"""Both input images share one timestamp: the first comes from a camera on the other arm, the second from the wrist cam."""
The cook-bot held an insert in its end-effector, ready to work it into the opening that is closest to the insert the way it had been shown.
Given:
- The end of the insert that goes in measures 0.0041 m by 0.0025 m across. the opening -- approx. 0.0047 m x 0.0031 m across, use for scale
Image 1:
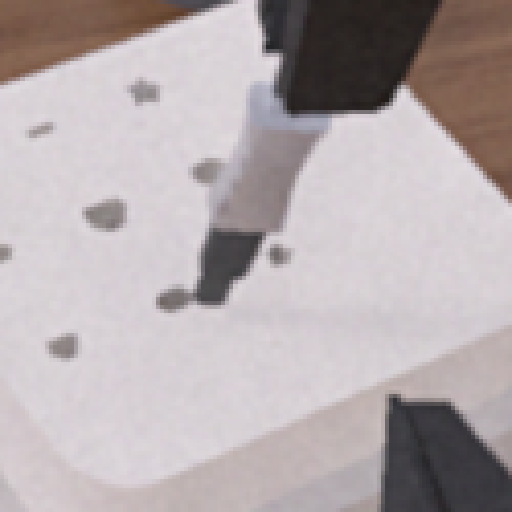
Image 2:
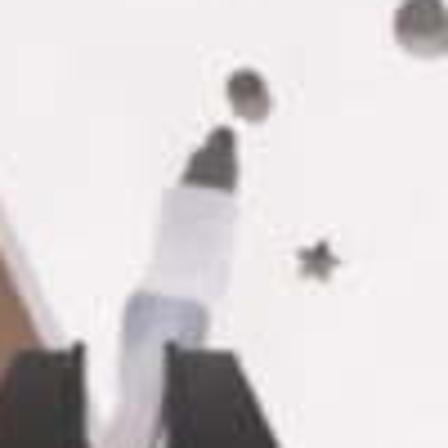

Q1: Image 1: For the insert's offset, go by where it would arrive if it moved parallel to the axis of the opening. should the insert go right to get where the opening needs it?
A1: no
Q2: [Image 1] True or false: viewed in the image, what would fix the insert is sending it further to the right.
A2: False
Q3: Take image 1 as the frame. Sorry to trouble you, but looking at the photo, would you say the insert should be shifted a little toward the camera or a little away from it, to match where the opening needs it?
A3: away
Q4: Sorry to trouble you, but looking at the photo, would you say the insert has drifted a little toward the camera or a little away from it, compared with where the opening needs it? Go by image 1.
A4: toward
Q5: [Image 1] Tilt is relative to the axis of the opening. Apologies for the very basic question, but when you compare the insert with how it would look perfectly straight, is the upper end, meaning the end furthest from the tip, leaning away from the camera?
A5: No
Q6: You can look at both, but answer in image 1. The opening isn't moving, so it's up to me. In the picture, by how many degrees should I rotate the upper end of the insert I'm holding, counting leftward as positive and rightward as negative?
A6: 6°
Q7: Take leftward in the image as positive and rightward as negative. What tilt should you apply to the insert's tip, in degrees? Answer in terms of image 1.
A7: -6°
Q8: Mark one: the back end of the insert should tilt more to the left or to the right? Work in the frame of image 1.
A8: left
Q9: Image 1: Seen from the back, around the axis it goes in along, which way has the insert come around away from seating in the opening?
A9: Clockwise
